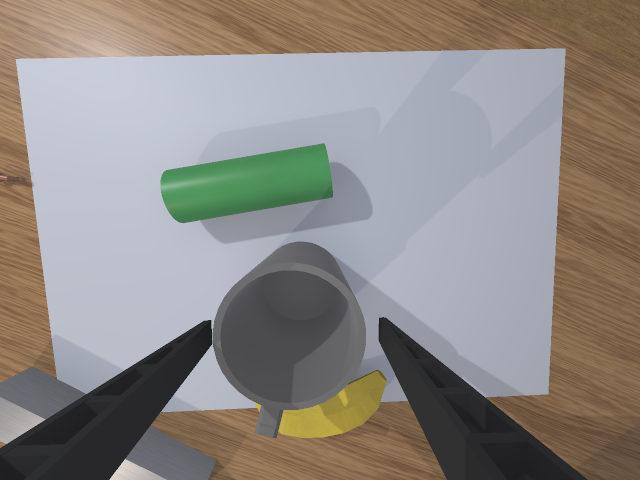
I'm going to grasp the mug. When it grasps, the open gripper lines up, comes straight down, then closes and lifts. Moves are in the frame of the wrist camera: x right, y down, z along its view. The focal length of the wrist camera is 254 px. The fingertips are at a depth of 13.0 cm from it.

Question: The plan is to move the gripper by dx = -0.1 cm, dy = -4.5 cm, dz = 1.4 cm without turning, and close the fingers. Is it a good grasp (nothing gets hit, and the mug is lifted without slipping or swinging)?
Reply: No

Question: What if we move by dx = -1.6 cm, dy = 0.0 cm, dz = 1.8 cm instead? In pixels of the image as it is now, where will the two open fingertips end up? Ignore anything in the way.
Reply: (198, 320) and (345, 318)

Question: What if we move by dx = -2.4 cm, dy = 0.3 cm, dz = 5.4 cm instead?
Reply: (210, 308) and (328, 307)
